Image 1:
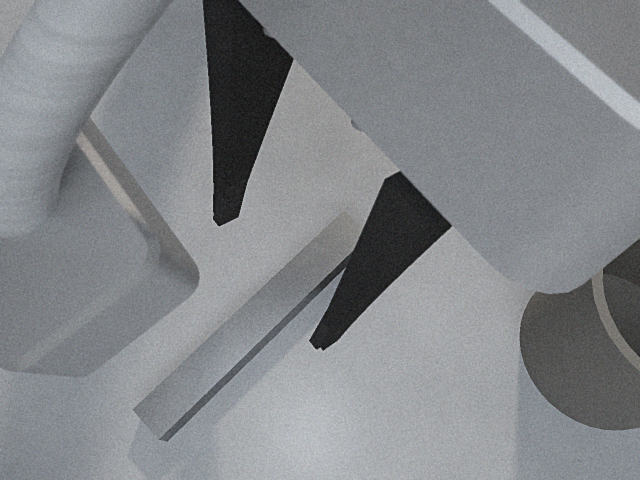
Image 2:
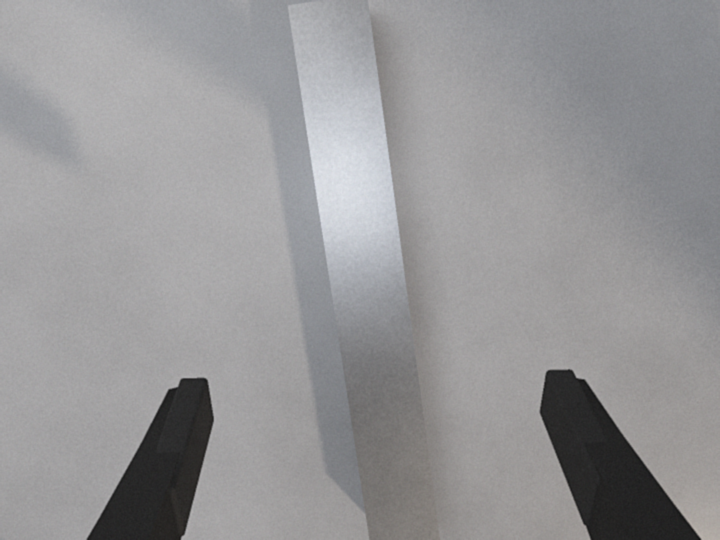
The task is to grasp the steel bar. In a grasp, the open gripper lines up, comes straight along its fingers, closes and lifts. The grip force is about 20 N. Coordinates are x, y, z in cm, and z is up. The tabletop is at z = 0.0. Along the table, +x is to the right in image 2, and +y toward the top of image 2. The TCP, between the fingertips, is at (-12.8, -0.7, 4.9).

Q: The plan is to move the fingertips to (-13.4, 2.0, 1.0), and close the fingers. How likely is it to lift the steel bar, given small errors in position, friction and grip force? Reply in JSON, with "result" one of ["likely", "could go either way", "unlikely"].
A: {"result": "could go either way"}

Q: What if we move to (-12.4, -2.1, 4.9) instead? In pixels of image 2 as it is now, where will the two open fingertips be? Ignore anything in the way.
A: (237, 473) and (560, 465)

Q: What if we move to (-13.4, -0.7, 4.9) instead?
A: (177, 398) and (508, 391)

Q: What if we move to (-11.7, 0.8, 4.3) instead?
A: (276, 310) and (596, 303)
